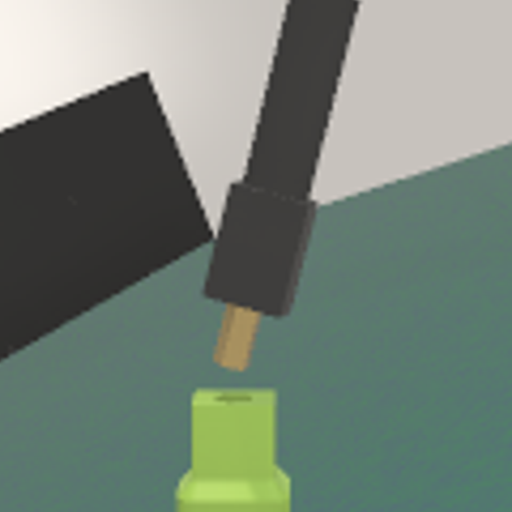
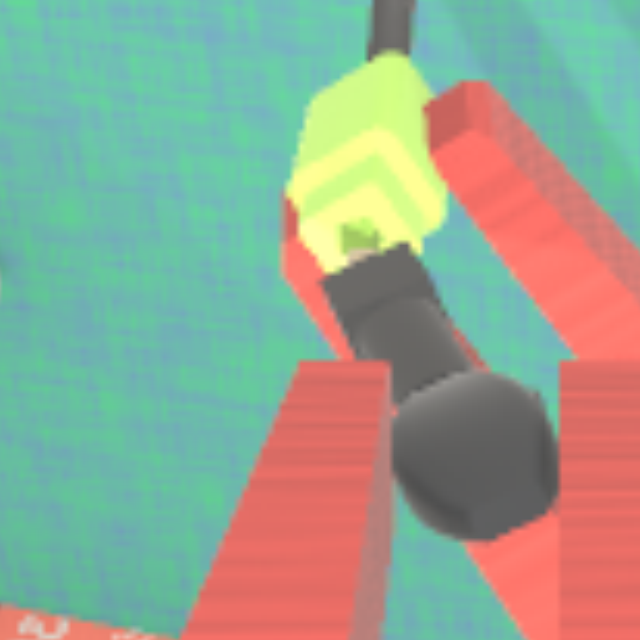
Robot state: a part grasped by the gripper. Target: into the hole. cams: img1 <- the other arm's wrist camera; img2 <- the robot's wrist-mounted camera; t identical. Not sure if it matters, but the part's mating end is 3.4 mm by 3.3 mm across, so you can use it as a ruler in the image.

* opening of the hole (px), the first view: (234, 398)
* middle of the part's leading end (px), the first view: (231, 365)
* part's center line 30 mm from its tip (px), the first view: (311, 50)
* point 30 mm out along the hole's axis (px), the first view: (232, 76)
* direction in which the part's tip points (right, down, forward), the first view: [-0.25, 0.95, 0.20]
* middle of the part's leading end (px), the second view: (361, 265)
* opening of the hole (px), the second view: (359, 239)
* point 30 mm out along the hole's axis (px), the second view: (331, 393)
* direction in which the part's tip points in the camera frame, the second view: [-0.23, -0.24, 0.94]
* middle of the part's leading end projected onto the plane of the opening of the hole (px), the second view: (364, 250)
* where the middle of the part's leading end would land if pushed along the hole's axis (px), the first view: (231, 400)

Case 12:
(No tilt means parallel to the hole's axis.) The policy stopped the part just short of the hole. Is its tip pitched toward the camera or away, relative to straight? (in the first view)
Its tip is pitched away from the camera.

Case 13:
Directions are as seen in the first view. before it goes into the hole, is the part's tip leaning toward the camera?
no

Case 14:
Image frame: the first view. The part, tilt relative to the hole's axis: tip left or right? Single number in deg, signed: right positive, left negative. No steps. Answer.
-14

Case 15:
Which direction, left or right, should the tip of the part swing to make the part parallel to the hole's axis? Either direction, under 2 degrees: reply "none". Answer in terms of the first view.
right

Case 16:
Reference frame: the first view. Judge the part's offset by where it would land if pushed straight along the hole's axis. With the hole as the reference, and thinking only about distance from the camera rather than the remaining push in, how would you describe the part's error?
Closer to the camera than the target

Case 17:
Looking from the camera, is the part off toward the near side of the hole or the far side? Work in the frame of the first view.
Near side

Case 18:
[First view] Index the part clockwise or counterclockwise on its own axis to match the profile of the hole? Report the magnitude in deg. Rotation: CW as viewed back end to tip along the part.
Can't tell exactly from this view: somewhere between 2 degrees clockwise and 34 degrees counterclockwise. A closer look or another angle would help.
